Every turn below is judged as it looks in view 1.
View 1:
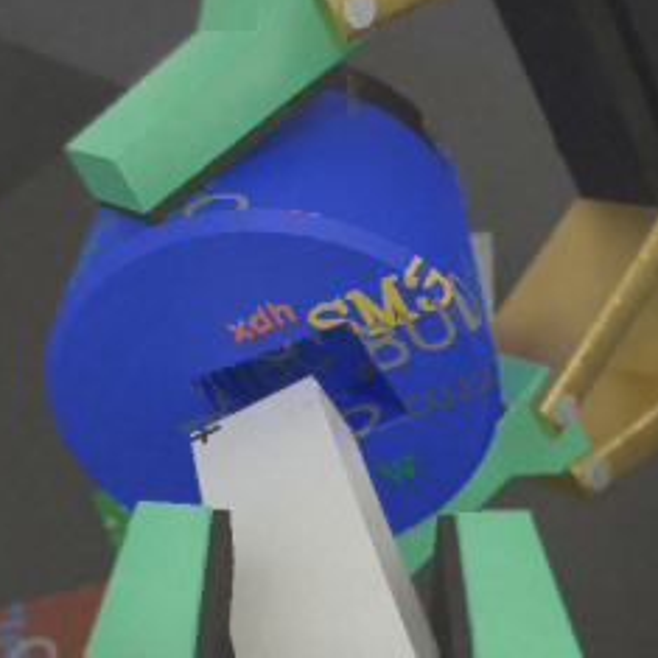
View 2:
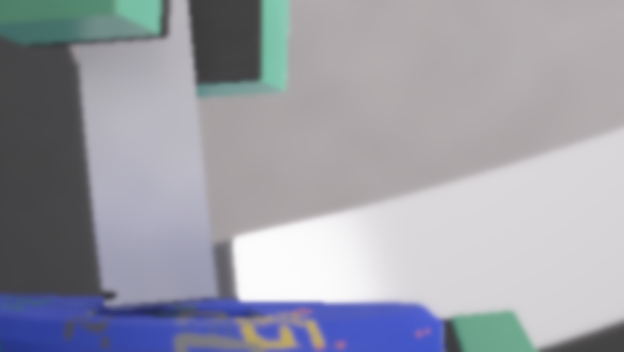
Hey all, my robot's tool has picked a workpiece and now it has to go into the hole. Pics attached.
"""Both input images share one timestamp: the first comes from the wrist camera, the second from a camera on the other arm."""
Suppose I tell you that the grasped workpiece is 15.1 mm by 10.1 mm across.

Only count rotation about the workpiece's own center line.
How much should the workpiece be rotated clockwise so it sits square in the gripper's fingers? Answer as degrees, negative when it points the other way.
27
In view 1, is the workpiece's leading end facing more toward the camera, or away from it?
Away
